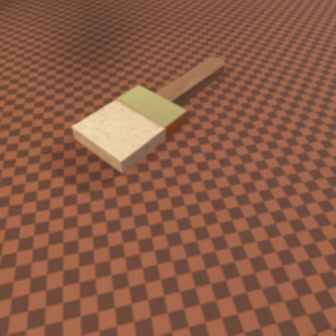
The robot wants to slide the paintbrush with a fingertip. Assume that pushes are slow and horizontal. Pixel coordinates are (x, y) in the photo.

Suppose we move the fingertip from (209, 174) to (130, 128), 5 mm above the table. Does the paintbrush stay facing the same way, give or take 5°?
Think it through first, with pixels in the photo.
In the photo, it goes mostly left.
The center of mass is at (155, 108).
The push's line passes below the center of mass.
Pushing left, below the center of mass, turns it clockwise.
Answer: No
